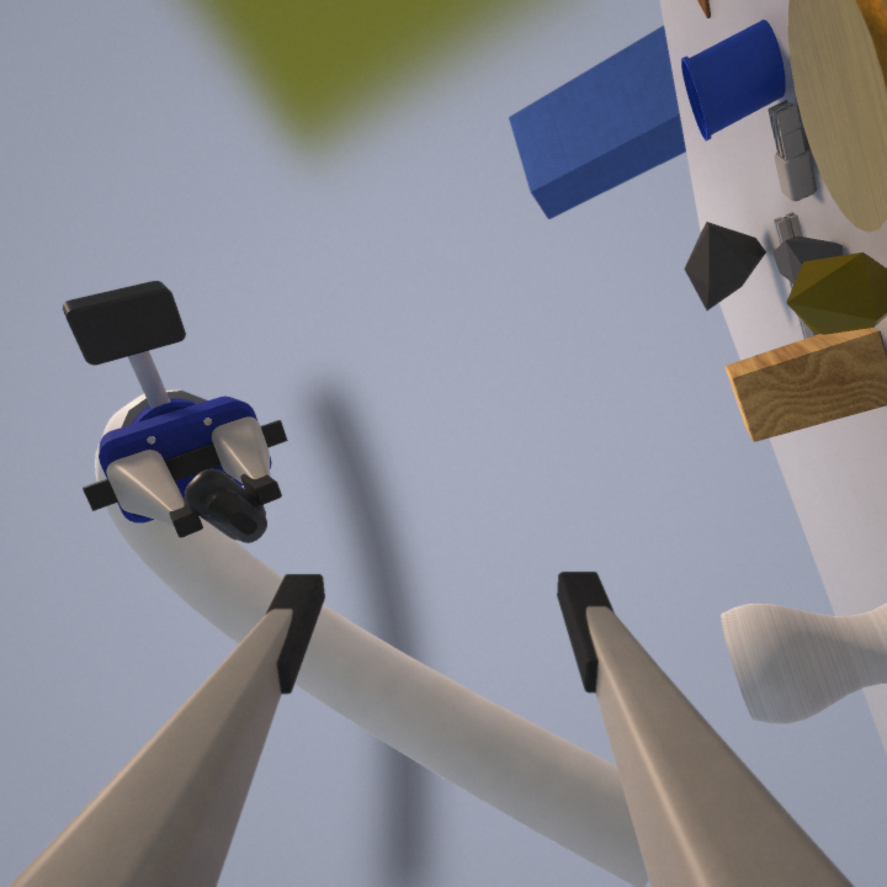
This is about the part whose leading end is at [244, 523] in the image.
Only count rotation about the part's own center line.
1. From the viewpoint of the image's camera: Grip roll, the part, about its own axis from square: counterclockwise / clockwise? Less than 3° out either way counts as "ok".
Counterclockwise

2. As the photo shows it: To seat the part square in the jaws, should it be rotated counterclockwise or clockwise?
Clockwise

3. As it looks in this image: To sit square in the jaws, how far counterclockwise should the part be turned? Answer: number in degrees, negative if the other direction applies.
-28

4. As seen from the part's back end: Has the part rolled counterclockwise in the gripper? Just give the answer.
No
